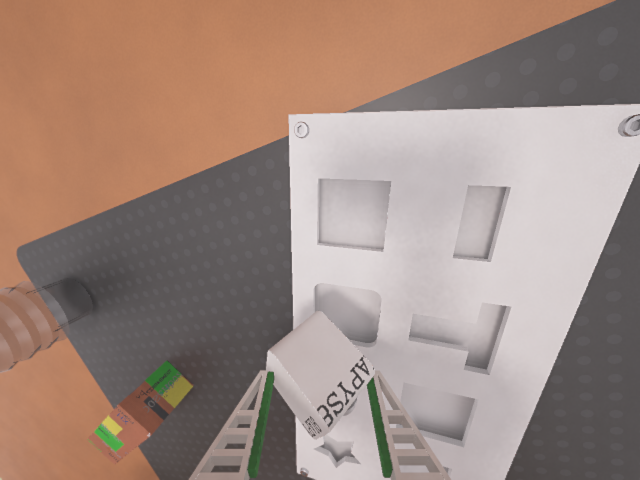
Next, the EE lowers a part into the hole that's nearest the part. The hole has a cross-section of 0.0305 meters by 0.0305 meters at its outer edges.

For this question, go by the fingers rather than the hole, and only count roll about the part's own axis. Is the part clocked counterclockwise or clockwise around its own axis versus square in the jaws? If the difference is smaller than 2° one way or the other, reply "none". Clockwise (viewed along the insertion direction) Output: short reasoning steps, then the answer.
Across its leading end, its midline runs from (311, 323) to (364, 382)
Square in the fingers, that would run from (310, 328) to (366, 378)
So it's rolled about 16° clockwise
Answer: clockwise
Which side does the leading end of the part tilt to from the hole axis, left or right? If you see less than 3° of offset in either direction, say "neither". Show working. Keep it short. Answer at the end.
Leading end at (336, 351)
20 mm back along its center line: (298, 390)
If it were straight, that would be at (324, 397)
The difference has a component of 28.0 px left
At about 3.04 px/mm, that's 28.0 / 3.04 = 9.2 mm
Its tail end leans asin(9.2 / 20) = 27° that way, so its leading end points right
Answer: right
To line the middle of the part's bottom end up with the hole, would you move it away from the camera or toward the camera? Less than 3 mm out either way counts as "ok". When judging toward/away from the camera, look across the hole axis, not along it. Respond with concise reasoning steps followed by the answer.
Leading end at (336, 351), hole at (345, 315)
Gap along the axis ≈ 17.7 mm
Pushed straight in, it lands at (343, 323)
Its miss has a component of 7.4 px away from the camera
Scale that way ≈ 1.79 px/mm
Offset = 7.4 / 1.79 = 4.1 mm
Answer: toward
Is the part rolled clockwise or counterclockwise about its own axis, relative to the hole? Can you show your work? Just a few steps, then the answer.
Across its leading end, its midline runs from (311, 323) to (364, 382)
Matched to the hole, that would run from (311, 331) to (367, 375)
So it's rolled about 23° clockwise
Answer: clockwise
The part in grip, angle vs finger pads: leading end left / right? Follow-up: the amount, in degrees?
right, 45°
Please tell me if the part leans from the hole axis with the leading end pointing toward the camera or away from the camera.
toward
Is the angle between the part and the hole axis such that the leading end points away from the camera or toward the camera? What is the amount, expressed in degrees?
toward, 19°
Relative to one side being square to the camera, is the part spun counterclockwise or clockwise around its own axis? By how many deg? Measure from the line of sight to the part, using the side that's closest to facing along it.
counterclockwise, 4°
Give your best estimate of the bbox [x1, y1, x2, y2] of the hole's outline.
[312, 281, 382, 349]
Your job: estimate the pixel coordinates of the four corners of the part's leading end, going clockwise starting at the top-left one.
(317, 306), (378, 370), (353, 391), (306, 337)
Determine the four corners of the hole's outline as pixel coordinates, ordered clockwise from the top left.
(313, 281), (382, 291), (376, 349), (312, 336)
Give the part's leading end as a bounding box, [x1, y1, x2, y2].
[306, 306, 378, 391]
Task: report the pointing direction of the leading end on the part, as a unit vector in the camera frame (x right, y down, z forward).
[0.70, -0.41, 0.58]
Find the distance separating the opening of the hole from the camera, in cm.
11.5 cm
